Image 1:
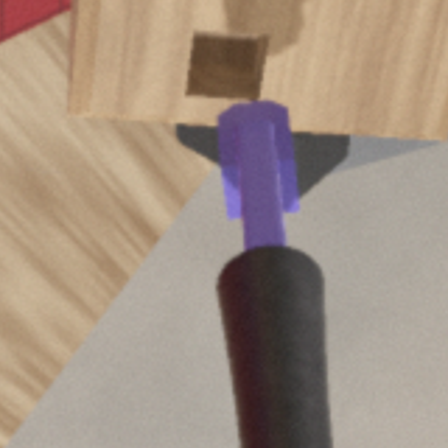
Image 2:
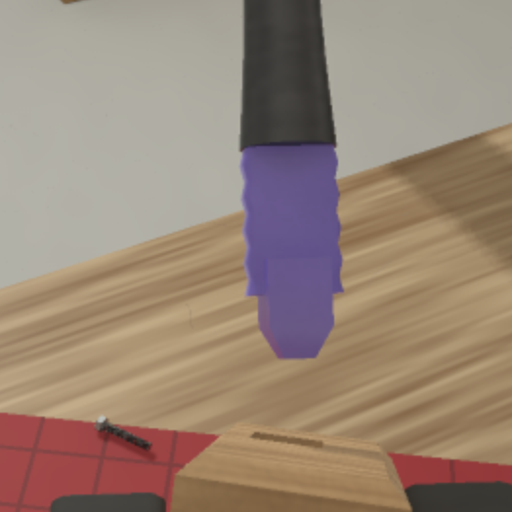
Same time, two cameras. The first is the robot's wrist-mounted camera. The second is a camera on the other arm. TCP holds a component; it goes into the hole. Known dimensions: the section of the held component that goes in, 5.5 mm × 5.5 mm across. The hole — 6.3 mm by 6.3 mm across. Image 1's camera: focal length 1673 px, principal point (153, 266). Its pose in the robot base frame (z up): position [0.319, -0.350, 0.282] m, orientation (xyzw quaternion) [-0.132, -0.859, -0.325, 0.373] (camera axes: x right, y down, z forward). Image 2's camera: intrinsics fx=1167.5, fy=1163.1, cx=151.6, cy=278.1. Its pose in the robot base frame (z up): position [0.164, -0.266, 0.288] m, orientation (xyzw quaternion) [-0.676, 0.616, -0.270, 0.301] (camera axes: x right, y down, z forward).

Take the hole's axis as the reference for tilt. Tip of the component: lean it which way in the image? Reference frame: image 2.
Left
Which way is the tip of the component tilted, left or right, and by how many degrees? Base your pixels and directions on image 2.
Right, 9 degrees
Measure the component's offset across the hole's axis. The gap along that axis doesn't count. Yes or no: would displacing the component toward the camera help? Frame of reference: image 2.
No
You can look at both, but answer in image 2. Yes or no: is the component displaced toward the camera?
Yes
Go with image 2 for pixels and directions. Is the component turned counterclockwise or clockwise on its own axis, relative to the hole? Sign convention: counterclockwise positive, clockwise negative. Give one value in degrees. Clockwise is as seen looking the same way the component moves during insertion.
14
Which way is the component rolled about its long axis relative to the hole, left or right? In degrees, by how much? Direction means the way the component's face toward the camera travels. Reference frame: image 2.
14 deg right
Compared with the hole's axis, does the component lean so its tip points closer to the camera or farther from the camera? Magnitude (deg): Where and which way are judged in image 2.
0 deg
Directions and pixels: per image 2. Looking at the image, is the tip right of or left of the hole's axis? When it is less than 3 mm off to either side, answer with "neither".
neither
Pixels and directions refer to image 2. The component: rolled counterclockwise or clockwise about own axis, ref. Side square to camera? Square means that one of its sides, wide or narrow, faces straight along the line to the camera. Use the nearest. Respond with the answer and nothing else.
counterclockwise
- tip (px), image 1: (253, 114)
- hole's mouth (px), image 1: (227, 65)
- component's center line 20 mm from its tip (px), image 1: (271, 302)
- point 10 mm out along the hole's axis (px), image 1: (236, 131)
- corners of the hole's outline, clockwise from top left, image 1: (193, 29), (270, 35), (259, 100), (184, 95)
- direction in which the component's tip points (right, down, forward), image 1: [-0.03, -0.73, 0.69]
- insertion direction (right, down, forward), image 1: [-0.04, -0.61, 0.79]
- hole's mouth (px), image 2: (287, 439)
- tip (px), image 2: (296, 358)
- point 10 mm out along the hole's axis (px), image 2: (301, 327)
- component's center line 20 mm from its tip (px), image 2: (287, 131)
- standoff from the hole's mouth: 7 mm
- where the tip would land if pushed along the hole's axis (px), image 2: (286, 441)
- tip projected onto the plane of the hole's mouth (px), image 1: (245, 67)
